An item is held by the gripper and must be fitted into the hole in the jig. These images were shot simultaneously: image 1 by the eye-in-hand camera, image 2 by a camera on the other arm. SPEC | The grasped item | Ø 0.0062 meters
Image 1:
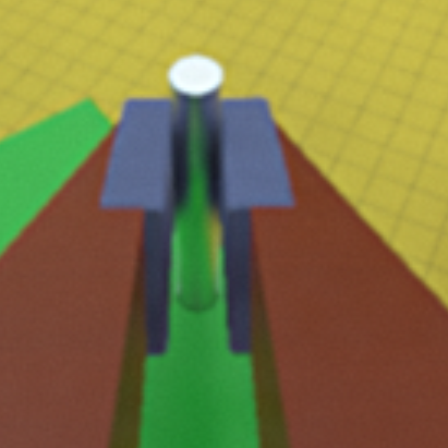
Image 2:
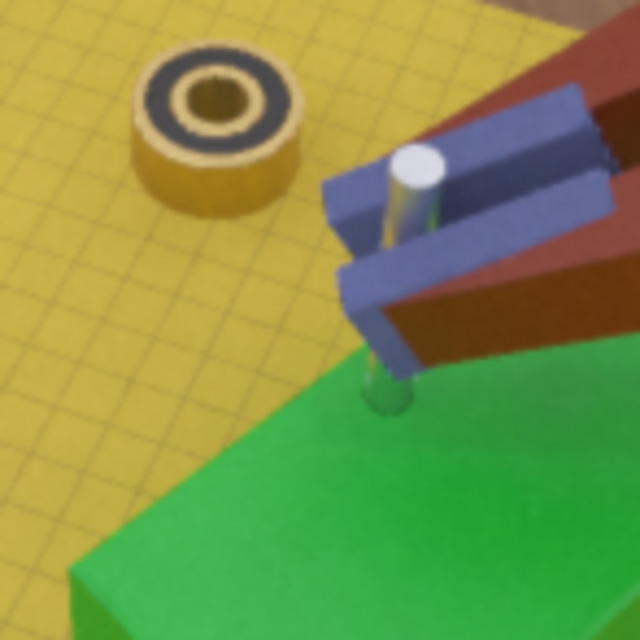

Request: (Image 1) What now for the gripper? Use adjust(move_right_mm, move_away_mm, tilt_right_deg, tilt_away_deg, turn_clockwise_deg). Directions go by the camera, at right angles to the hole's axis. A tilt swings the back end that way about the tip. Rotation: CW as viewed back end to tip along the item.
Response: adjust(0.0, 0.0, 0, 0, 0)
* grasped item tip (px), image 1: [197, 291]
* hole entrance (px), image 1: [197, 292]
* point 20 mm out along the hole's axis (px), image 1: [197, 208]
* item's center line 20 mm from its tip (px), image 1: [197, 207]
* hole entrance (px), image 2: [388, 394]
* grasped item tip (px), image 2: [388, 393]
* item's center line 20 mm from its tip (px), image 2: [400, 298]
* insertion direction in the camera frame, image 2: [-0.05, 0.71, 0.70]
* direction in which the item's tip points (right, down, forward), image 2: [-0.05, 0.71, 0.70]
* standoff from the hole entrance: 0.2 mm
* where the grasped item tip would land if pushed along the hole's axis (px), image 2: [388, 393]
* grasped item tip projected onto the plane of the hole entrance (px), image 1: [197, 292]

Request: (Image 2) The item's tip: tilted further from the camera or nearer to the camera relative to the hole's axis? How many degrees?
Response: 0°

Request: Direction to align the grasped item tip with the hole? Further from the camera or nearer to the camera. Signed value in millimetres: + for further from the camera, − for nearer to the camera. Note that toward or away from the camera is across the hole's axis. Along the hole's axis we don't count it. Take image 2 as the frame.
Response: 0.0
